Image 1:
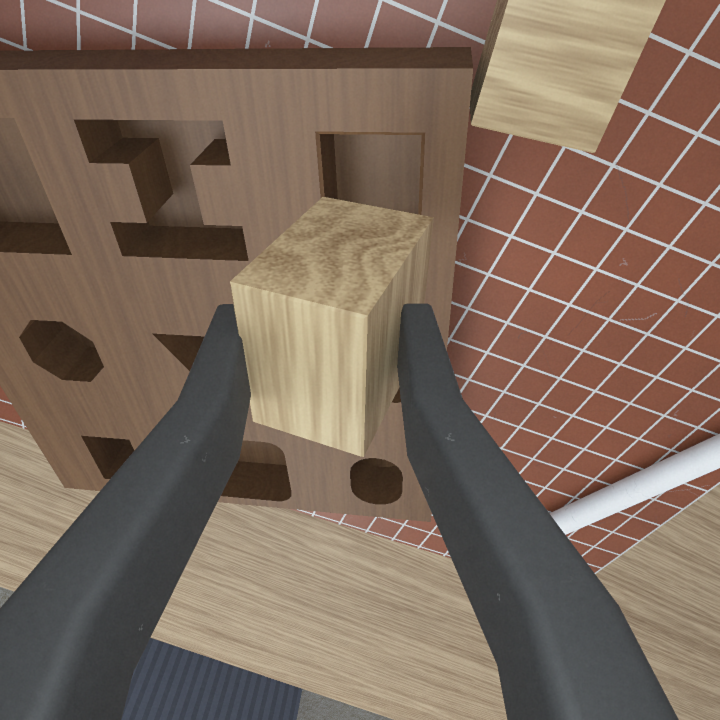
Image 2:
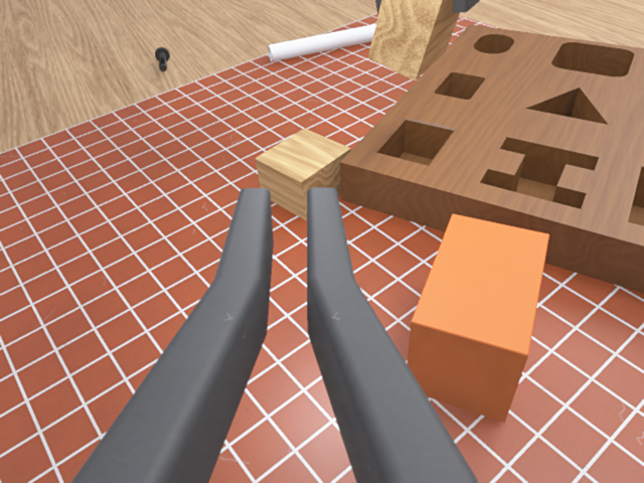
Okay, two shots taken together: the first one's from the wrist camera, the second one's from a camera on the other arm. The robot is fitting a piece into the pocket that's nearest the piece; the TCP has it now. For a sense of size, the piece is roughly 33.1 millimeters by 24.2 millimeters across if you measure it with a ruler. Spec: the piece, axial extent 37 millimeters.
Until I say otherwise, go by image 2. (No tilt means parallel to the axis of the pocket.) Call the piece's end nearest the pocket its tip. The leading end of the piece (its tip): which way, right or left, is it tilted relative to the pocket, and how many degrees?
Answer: Left, 13°
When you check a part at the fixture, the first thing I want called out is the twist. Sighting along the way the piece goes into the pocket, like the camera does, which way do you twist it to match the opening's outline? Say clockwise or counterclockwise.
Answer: counterclockwise
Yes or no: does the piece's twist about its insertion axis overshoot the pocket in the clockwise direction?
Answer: Yes
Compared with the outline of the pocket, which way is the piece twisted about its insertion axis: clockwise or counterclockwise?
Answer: It's twisted clockwise.
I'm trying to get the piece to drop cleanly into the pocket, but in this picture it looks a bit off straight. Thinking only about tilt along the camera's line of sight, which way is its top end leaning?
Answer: Toward the camera
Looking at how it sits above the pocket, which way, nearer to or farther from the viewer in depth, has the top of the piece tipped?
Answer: Toward the viewer
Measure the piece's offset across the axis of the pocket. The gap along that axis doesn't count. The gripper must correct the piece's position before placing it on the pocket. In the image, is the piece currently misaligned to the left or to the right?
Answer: To the left
